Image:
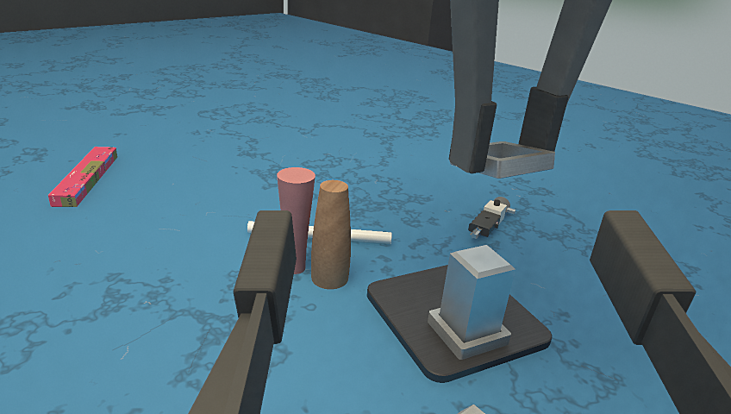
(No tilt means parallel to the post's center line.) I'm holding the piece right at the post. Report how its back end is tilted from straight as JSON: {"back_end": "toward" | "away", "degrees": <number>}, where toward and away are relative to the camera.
{"back_end": "away", "degrees": 9}
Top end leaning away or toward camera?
away
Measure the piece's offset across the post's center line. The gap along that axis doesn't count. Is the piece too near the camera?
Yes
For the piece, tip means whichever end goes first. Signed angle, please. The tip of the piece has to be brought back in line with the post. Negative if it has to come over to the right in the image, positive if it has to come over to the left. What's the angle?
8°
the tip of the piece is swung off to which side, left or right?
right
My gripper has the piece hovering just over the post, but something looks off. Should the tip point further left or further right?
Further left.
